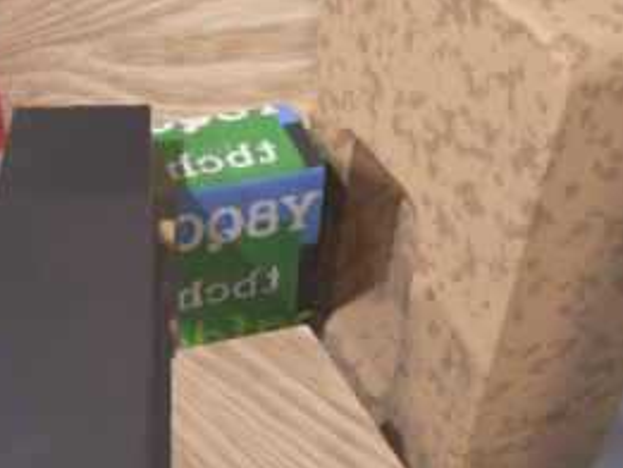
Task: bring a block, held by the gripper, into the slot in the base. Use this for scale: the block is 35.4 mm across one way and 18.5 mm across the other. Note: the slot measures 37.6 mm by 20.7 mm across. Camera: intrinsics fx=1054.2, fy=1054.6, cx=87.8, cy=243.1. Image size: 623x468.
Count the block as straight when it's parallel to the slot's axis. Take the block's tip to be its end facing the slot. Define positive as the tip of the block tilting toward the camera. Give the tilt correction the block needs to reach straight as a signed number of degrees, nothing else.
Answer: -5

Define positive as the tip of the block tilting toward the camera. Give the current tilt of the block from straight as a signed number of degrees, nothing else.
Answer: 5

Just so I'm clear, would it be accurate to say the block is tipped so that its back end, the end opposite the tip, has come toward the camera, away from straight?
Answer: No

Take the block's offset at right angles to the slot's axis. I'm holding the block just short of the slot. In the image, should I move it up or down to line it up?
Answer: down

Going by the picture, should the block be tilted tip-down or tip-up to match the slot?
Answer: tip-up

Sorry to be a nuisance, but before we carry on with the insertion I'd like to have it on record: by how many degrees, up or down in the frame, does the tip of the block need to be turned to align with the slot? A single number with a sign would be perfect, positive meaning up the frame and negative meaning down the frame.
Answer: +4°

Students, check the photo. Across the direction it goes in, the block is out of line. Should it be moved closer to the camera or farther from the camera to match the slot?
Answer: Closer

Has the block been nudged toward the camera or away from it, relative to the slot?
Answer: Away from it
